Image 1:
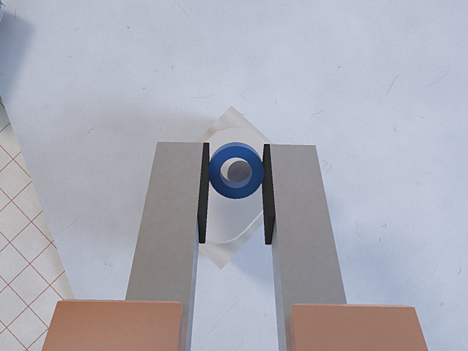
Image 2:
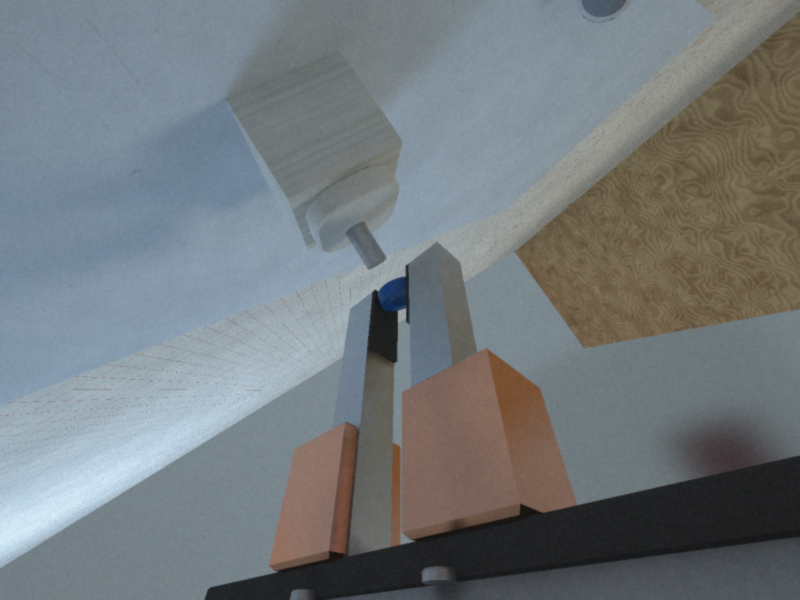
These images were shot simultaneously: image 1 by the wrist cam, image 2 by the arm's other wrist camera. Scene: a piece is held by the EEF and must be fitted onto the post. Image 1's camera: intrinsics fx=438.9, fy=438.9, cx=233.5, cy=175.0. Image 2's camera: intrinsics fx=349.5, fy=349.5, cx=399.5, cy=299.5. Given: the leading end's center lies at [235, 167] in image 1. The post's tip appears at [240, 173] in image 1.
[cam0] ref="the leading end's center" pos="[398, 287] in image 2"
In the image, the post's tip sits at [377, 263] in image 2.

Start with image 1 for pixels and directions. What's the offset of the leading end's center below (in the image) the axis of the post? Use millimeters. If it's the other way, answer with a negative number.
-0.2

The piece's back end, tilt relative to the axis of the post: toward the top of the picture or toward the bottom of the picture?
down

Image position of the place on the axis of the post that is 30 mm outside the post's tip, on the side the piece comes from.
[246, 158]

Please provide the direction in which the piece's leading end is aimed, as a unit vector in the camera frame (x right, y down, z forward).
[-0.01, -0.29, 0.96]

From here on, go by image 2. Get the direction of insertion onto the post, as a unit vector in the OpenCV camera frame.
[-0.53, -0.85, 0.07]

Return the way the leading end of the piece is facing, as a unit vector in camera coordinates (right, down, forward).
[-0.32, -0.85, 0.41]

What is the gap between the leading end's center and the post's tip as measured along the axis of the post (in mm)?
11.2

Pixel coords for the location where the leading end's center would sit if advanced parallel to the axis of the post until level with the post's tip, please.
[381, 260]

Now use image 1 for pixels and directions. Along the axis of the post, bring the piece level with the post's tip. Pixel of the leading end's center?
[234, 172]
